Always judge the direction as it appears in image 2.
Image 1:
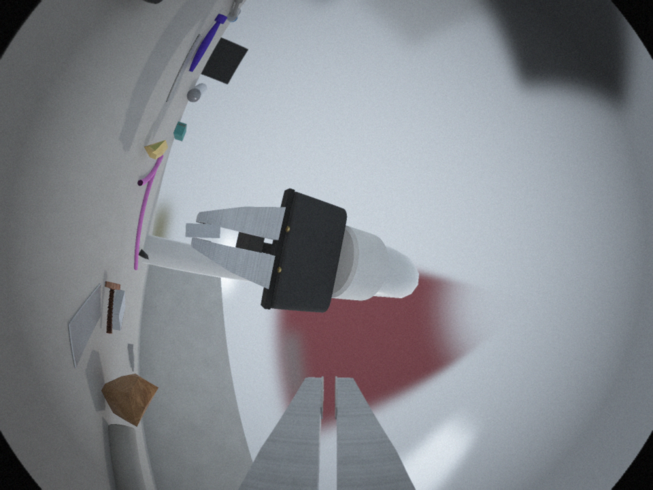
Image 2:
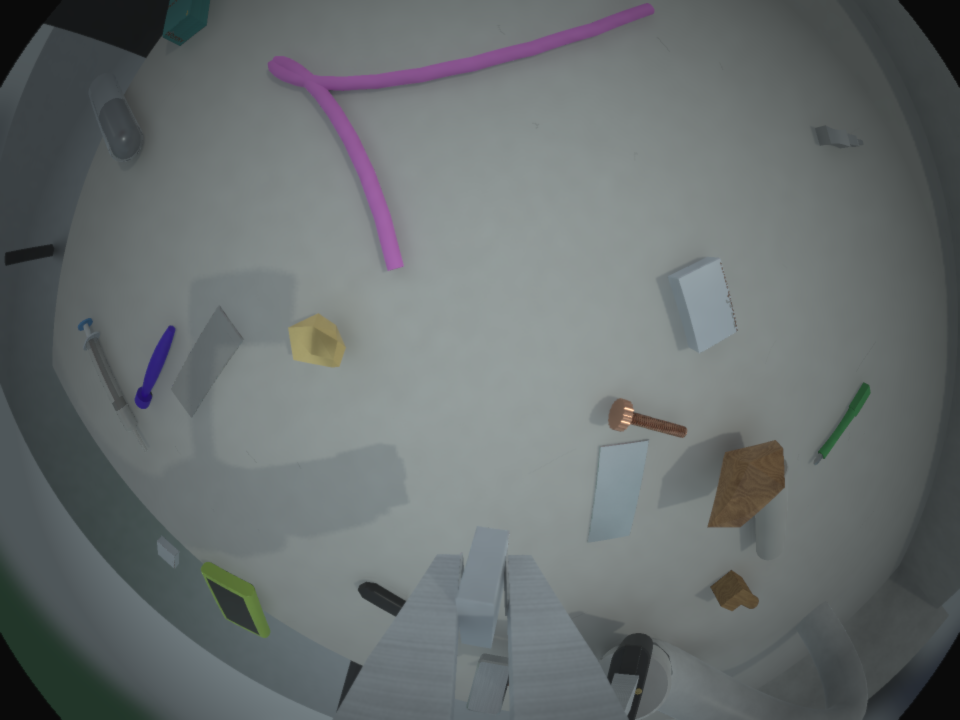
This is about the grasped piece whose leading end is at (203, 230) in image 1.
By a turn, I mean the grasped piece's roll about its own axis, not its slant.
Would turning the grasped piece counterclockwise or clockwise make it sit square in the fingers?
counterclockwise

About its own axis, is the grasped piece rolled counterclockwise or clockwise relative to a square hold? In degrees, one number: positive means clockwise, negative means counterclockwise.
11

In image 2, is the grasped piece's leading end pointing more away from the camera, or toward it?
away
